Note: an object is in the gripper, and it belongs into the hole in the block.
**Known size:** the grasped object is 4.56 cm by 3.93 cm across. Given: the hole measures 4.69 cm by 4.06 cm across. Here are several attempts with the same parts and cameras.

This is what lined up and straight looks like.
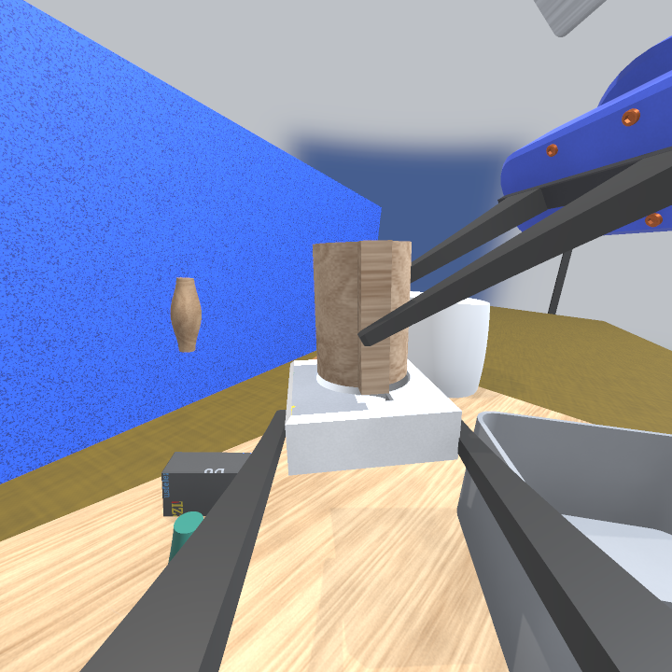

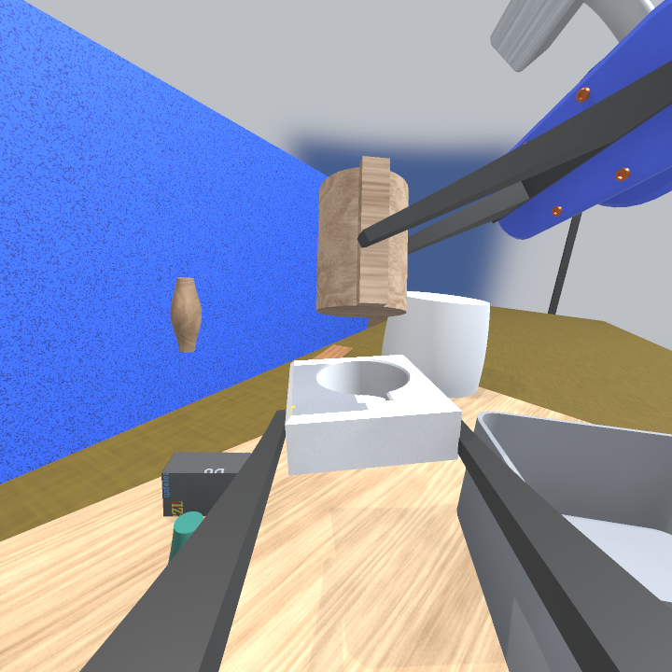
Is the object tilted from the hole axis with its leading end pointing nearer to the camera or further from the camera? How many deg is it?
Nearer, 18°
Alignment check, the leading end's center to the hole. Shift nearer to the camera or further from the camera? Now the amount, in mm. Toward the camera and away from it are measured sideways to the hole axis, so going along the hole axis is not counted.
Nearer, 4 mm
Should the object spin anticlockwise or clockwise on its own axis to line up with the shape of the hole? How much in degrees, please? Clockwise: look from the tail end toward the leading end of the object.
Anticlockwise, 1°
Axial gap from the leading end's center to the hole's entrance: 27 mm

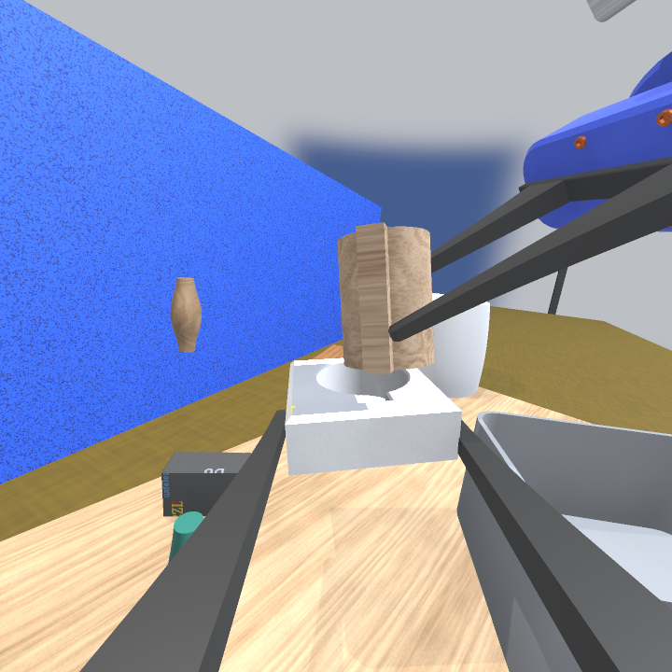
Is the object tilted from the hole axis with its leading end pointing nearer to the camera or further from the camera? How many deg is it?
Nearer, 10°
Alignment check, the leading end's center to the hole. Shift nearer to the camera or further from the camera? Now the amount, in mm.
Nearer, 2 mm
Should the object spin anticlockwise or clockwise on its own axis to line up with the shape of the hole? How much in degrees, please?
Anticlockwise, 25°
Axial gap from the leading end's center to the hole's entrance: 5 mm

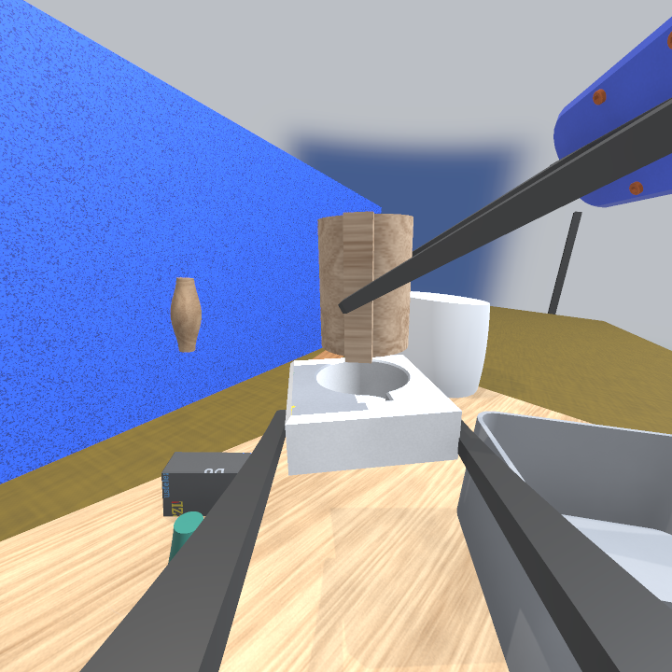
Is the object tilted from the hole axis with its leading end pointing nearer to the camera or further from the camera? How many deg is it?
0°
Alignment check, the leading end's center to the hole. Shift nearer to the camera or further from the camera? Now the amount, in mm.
Nearer, 7 mm
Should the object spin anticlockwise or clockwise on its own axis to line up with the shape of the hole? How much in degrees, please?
Anticlockwise, 17°
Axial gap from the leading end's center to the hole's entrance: 12 mm
